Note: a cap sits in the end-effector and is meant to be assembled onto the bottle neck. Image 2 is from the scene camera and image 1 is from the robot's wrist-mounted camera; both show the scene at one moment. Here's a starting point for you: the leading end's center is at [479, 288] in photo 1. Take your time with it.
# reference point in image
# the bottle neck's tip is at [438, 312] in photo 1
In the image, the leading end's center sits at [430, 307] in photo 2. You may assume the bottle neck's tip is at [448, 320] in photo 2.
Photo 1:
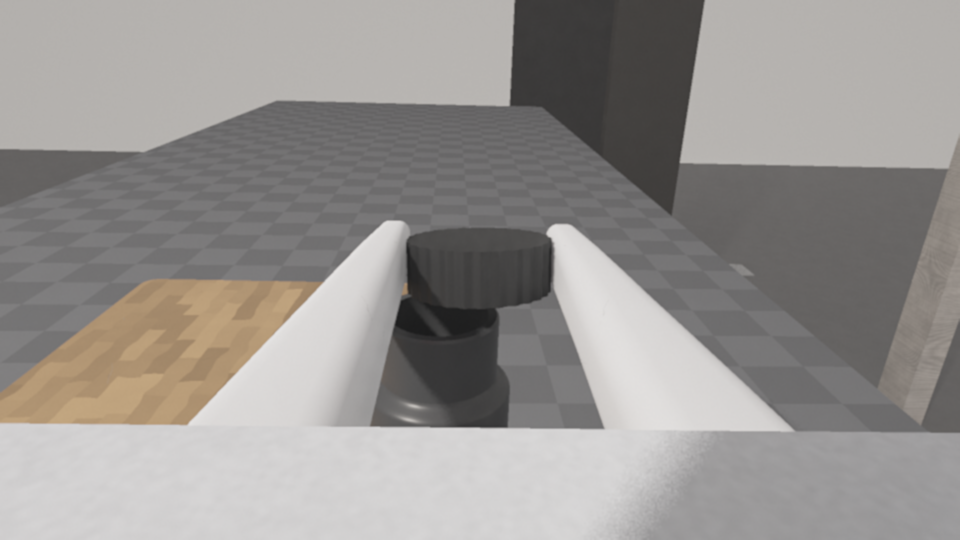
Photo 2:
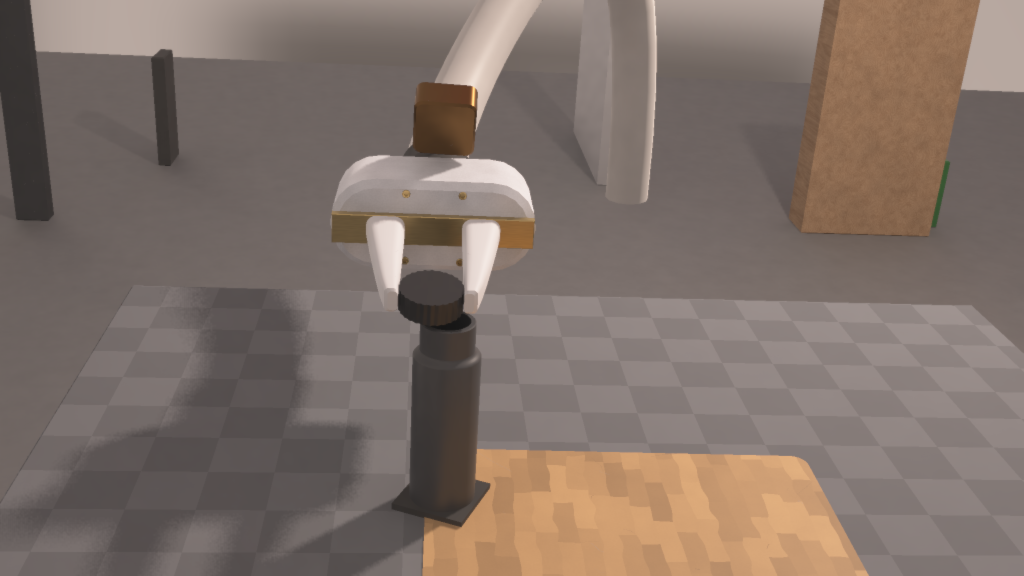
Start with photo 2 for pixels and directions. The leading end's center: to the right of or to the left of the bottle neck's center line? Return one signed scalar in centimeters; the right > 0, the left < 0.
-1.0

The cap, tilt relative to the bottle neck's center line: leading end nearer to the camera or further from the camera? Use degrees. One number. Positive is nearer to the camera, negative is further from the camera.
-9.0

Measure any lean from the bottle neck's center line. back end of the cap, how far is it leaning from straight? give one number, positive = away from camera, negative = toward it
-9.0°

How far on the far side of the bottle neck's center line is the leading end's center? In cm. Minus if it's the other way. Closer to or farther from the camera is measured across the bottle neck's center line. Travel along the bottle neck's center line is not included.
0.1

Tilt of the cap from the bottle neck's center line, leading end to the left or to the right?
Left

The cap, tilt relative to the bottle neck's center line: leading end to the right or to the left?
Left
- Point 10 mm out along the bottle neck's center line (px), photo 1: [439, 275]
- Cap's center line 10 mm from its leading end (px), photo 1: [478, 248]
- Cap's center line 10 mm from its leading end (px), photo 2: [431, 291]
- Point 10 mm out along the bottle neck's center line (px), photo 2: [449, 303]
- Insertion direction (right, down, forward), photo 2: [-0.06, 0.92, 0.39]
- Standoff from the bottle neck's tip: 0.7 cm
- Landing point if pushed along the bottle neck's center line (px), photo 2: [430, 319]
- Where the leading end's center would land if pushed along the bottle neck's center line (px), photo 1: [478, 314]

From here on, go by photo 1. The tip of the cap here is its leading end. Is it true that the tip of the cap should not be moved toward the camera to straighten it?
Yes

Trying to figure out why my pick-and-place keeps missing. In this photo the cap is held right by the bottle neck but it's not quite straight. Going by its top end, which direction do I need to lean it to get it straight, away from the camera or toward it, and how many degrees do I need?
Toward the camera, 9.0°
